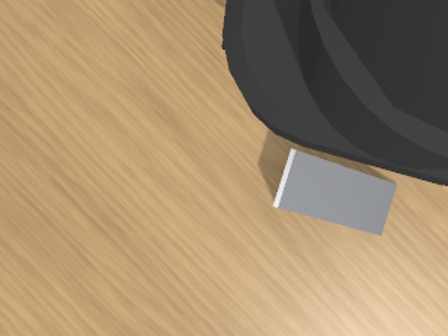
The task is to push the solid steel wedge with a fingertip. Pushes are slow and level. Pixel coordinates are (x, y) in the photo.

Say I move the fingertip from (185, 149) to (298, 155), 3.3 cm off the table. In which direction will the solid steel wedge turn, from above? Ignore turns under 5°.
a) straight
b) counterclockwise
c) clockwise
c
